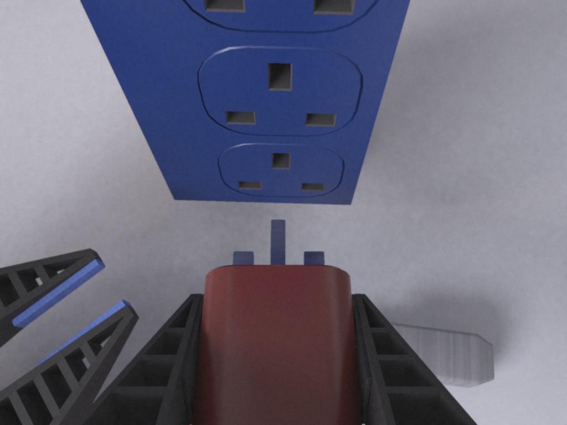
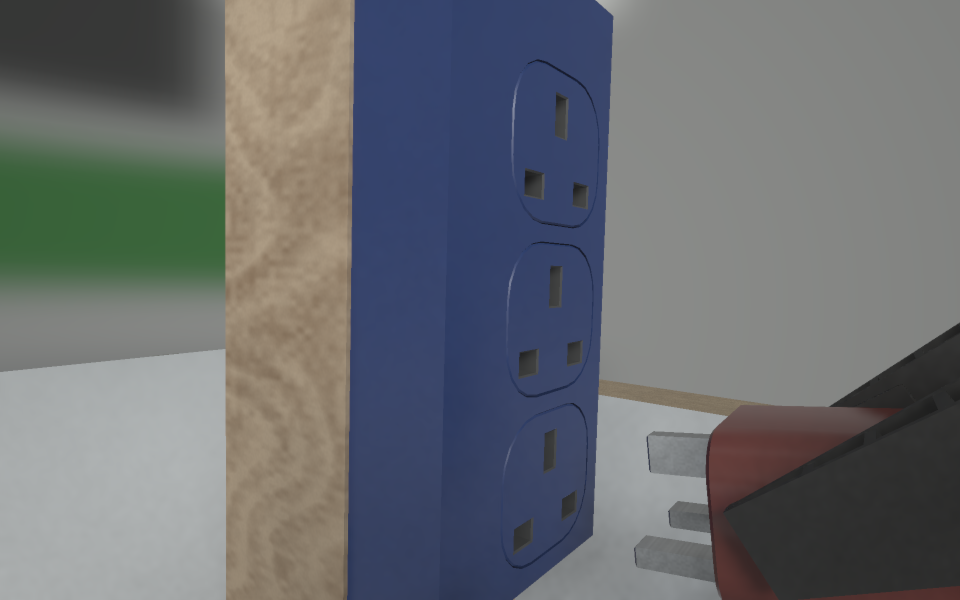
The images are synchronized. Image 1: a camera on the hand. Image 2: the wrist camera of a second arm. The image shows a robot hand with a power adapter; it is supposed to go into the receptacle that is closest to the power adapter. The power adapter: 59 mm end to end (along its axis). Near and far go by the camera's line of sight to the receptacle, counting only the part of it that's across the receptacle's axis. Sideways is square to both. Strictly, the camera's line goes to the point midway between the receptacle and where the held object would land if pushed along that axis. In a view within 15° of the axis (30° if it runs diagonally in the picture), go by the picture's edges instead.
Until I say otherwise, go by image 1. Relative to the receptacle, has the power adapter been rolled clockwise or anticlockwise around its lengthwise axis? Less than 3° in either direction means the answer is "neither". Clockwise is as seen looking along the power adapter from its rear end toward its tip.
neither

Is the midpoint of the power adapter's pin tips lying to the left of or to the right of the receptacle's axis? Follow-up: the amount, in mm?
0.0 mm

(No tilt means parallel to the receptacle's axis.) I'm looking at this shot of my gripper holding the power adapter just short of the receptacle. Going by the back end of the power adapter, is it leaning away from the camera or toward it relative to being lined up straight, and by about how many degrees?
Toward the camera, 8°

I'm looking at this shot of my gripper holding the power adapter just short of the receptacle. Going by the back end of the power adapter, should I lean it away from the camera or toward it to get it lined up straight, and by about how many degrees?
Away from the camera, 8°

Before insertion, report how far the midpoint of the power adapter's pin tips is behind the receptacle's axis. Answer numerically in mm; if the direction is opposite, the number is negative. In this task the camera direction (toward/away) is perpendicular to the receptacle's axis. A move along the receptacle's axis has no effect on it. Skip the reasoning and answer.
-5.2

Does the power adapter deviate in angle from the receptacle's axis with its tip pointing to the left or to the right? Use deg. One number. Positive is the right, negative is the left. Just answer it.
-2

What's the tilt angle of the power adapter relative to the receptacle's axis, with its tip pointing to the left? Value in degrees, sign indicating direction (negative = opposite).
2
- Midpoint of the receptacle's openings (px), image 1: (281, 173)
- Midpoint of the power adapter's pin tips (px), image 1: (278, 238)
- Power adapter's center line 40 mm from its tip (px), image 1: (277, 375)
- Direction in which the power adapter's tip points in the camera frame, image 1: [0.00, -0.85, 0.53]
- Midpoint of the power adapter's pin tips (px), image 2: (653, 486)
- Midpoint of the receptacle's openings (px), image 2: (549, 481)
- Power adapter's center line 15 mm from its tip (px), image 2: (727, 494)
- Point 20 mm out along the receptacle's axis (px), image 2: (628, 503)
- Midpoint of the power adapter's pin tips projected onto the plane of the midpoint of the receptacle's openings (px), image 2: (550, 460)
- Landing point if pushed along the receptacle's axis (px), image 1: (281, 165)

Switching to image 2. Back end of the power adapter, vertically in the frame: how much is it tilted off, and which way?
8°, up

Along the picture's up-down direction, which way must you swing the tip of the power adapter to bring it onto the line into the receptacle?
Upward

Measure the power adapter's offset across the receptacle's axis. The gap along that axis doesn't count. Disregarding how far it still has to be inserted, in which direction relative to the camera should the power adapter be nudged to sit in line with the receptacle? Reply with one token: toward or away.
away
